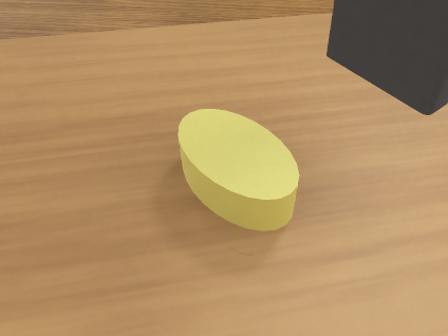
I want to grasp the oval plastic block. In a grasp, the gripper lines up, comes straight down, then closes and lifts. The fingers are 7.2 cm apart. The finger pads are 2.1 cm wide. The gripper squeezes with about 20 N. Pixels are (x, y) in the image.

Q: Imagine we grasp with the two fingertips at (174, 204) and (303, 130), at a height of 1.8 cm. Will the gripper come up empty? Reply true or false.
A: false
